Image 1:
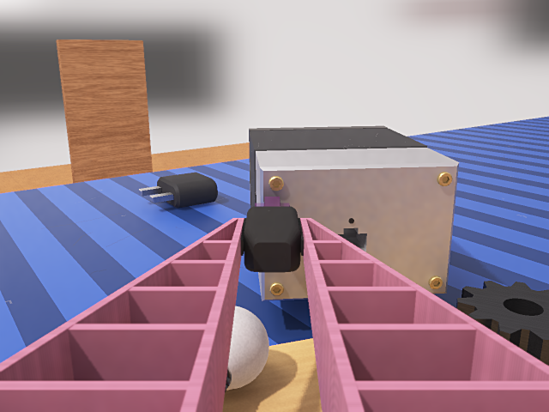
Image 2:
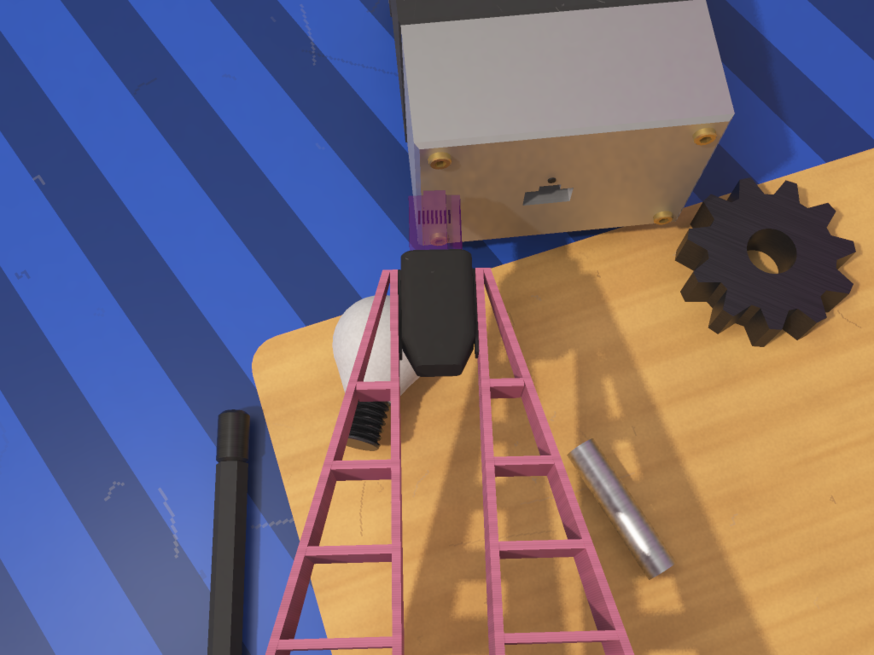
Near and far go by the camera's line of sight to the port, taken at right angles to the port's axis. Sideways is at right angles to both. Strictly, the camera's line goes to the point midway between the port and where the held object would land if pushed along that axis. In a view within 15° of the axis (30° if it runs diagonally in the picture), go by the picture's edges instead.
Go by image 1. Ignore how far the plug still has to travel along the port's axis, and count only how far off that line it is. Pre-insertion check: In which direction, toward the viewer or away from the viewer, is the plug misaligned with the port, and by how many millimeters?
Toward the viewer, 25.1 mm
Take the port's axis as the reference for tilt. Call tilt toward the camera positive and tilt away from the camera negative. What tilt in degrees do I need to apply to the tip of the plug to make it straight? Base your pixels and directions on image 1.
+2°
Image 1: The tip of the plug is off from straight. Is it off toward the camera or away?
away
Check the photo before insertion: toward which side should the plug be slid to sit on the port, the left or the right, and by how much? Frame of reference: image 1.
The right, 20.1 mm
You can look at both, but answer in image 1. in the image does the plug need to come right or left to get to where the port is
right
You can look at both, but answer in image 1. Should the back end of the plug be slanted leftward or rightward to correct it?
It should be slanted rightward.
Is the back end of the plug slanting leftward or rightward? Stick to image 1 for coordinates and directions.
It slants leftward.
